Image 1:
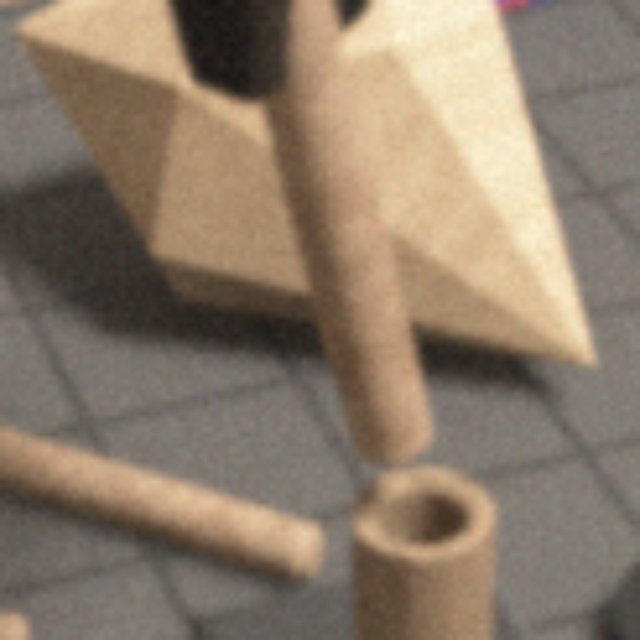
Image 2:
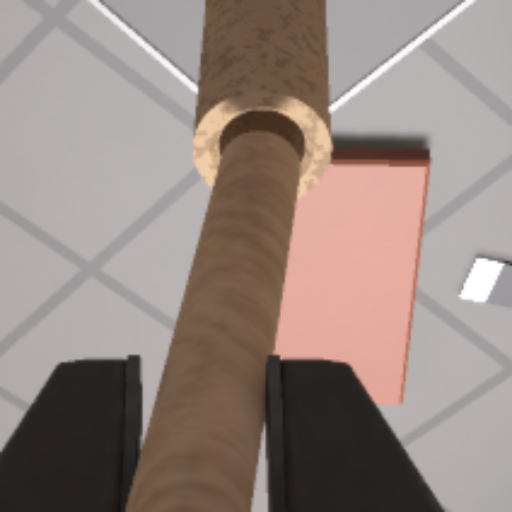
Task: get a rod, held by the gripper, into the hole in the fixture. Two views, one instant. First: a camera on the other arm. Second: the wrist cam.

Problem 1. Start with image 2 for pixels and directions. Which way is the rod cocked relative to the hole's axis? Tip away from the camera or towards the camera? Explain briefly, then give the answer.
If it were straight, the rod would be seen about 35° from end-on
It's seen about 25° from end-on
Its tail end leans 35 - 25 = 10° towards the camera, so its tip points away from the camera
Answer: Away
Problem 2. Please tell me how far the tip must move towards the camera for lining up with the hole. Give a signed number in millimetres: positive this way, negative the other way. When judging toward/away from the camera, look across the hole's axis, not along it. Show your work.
Image 2: tip at (261, 162), hole at (262, 150)
Image 1: tip at (395, 450), hole at (423, 512)
Let g be the gap along the axis, d the offset away from image 2's camera, and s the offset to the right in image 2
s ≈ 0.0 mm
In image 2 it looks 1.1 mm out along the axis: 0.57 g + 0.82 d = 1.1
In image 1 it looks 5.6 mm out along the axis: 0.79 g - 0.27 d + 0.55 s = 5.6
Solving: g = 6.1 mm, d = -2.9 mm
Answer: -2.9
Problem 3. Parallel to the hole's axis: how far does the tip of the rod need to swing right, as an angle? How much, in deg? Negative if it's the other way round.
-4
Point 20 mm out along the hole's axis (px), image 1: (424, 328)
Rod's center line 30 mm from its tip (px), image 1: (320, 151)
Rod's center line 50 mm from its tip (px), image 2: (193, 488)
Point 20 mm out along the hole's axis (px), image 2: (258, 281)
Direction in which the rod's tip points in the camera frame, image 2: [0.12, -0.47, 0.87]
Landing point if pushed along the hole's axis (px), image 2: (262, 126)
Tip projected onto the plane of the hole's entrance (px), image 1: (395, 504)
